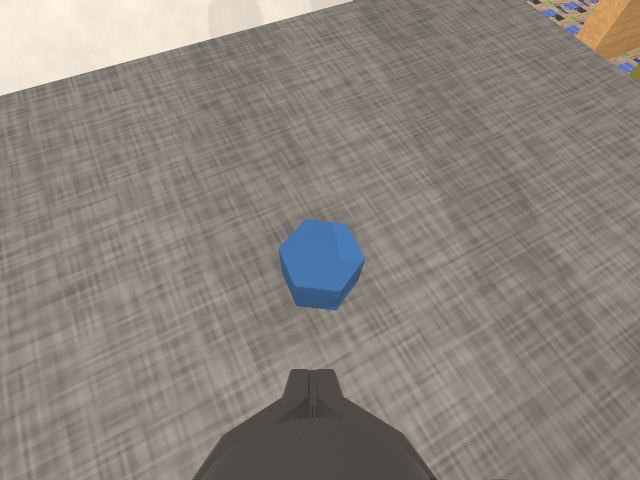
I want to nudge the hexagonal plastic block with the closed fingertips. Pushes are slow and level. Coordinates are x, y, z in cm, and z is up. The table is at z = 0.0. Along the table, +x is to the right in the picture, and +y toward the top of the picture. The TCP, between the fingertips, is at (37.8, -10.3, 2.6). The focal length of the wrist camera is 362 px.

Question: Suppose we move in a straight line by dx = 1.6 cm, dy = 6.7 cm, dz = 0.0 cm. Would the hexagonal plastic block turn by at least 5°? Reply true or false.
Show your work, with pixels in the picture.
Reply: The push goes from (312, 384) to (342, 251).
In the picture, it goes mostly up.
The center of mass is at (320, 265). Projected to the push's height, it's at (321, 256).
The push's line passes right of the center of mass.
Pushing up, right of the center of mass, turns it counterclockwise.
Answer: true

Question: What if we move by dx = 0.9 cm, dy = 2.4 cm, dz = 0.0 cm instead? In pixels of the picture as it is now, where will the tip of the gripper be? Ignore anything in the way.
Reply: (332, 332)

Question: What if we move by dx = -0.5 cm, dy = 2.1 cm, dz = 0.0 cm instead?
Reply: (302, 337)

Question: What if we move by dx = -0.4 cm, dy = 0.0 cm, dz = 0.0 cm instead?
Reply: (303, 384)
